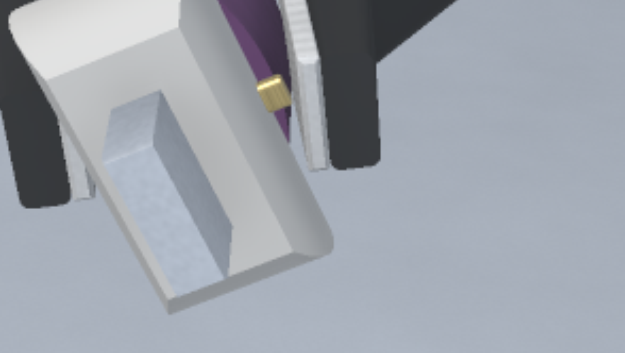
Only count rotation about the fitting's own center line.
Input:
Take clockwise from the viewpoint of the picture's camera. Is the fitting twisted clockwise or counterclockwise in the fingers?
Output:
counterclockwise
